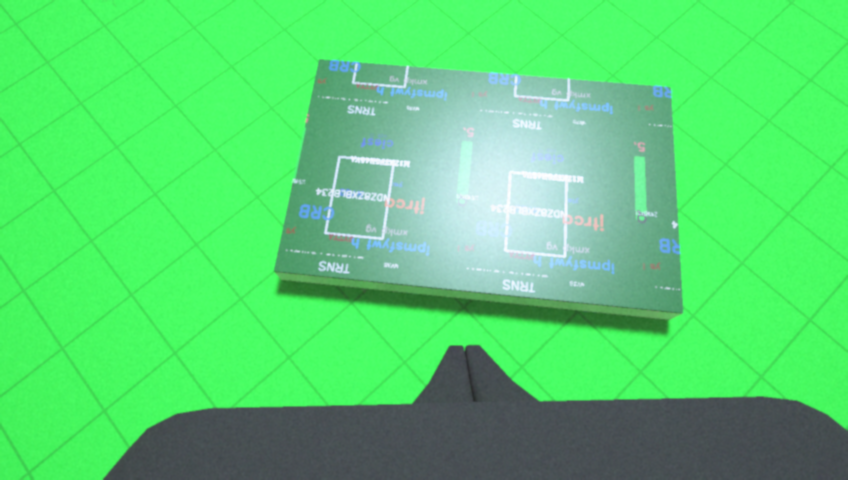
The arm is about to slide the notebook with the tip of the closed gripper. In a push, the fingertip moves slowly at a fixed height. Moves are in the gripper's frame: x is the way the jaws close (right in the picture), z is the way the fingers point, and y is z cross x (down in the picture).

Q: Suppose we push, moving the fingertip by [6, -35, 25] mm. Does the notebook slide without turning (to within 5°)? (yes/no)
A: yes

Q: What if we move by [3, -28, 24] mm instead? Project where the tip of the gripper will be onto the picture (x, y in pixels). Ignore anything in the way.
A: [468, 260]

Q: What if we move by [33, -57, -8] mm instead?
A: [586, 193]

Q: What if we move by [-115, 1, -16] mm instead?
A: [74, 406]
